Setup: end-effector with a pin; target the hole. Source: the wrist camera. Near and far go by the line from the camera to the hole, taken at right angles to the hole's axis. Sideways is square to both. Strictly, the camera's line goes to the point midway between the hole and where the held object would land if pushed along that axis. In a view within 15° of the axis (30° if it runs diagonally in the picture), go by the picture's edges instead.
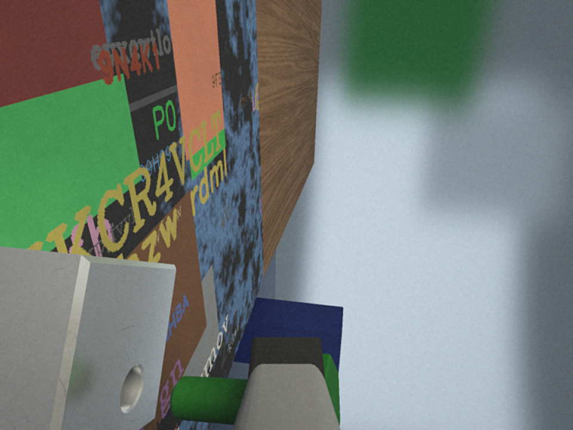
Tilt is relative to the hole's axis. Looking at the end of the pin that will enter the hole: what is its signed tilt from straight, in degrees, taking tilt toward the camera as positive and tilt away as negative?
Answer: -11°

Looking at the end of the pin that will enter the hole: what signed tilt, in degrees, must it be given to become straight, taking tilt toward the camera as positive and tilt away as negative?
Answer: 11°

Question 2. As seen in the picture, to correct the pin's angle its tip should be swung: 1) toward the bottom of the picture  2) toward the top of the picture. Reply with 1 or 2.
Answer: 2

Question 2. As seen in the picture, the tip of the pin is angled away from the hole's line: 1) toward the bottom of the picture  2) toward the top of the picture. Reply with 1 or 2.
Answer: 1

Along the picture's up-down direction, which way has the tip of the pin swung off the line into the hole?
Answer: Downward
